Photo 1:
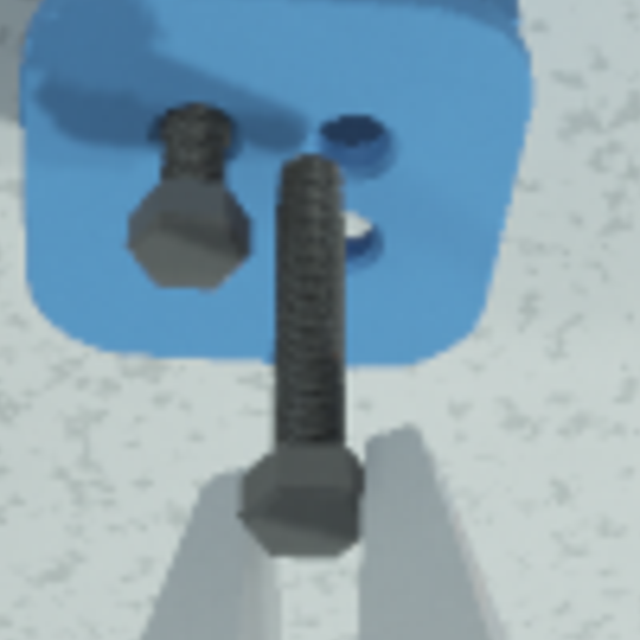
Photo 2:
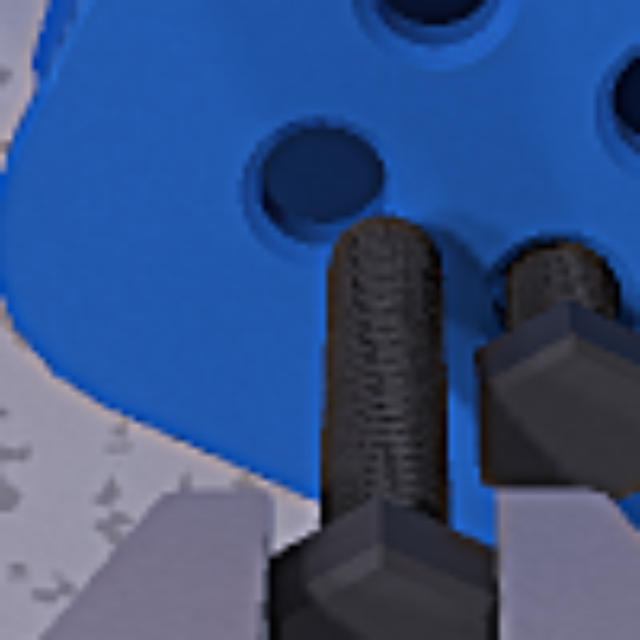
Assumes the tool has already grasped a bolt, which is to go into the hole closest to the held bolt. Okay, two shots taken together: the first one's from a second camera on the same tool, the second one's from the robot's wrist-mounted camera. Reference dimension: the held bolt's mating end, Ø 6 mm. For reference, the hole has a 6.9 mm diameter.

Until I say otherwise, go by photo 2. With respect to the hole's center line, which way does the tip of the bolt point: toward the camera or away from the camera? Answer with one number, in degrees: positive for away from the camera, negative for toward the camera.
0
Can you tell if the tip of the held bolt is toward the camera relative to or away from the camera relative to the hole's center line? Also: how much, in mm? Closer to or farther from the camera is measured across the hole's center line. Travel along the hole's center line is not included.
away, 2 mm
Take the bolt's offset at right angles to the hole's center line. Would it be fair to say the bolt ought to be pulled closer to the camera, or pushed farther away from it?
pulled
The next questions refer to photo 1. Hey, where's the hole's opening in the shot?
(352, 148)
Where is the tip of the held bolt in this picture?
(310, 175)
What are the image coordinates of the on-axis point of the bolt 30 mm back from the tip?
(309, 443)
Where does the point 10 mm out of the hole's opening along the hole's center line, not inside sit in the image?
(353, 227)
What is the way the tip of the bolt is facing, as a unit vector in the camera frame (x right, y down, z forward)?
[0.00, -0.81, 0.58]
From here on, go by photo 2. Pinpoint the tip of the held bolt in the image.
(384, 264)
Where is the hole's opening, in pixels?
(322, 194)
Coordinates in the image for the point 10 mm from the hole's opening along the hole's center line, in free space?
(319, 276)
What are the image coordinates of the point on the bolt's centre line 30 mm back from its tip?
(385, 563)
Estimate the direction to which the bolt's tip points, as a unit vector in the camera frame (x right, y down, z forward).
[0.00, -0.52, 0.86]
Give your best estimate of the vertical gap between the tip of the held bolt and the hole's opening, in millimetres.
4 mm
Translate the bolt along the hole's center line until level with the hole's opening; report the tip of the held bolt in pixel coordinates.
(384, 230)
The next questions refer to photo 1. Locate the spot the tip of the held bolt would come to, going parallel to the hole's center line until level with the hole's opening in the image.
(310, 142)
